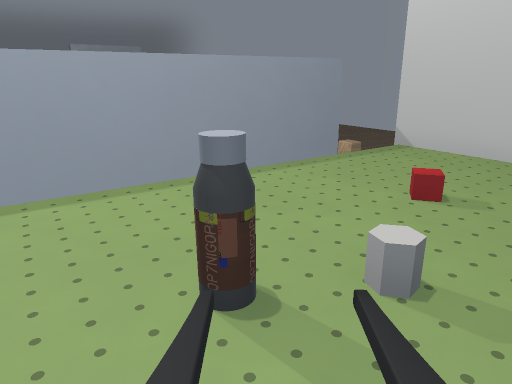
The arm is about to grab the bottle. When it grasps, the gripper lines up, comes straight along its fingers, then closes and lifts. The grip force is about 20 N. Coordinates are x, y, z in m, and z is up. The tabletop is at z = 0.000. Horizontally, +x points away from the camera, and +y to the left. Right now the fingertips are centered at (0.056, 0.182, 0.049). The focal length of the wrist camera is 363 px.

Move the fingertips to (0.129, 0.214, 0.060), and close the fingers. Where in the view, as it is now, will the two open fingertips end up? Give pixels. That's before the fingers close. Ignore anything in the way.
(174, 215) and (271, 214)

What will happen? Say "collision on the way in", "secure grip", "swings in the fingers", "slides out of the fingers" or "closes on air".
secure grip

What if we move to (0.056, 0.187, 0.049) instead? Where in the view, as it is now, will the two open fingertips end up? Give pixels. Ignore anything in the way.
(200, 297) and (340, 296)

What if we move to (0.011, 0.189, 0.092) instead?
(162, 256) and (379, 254)

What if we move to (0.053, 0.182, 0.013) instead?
(216, 370) and (349, 369)

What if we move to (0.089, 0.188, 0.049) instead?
(208, 261) and (324, 260)

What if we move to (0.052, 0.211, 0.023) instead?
(149, 354) and (285, 353)

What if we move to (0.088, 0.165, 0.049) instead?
(253, 261) and (370, 260)

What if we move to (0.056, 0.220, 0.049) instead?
(124, 298) and (263, 297)
